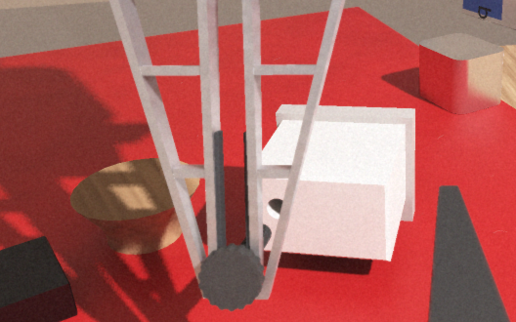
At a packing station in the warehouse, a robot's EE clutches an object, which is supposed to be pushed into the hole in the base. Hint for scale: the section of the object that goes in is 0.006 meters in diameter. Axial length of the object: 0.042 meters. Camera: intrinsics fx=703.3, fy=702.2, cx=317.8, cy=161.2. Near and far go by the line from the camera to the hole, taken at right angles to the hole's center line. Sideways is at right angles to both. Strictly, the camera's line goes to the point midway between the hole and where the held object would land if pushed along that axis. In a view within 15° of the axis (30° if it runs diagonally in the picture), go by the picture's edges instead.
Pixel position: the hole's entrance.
(278, 208)
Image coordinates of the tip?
(261, 233)
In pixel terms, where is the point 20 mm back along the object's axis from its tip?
(248, 253)
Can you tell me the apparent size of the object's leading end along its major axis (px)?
21 px
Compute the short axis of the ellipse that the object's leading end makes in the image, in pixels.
20 px
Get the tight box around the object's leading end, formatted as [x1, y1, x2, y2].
[251, 223, 271, 243]
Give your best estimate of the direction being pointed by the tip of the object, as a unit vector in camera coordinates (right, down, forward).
[0.09, -0.15, 0.98]
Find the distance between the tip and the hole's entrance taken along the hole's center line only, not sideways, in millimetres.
17.3 mm
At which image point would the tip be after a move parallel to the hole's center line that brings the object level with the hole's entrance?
(278, 202)
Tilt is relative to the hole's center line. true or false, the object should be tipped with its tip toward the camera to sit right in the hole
true
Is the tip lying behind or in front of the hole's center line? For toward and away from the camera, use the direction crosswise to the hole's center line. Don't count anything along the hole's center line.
in front
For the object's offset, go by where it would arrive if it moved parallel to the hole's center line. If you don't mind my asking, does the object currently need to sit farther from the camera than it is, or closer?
farther
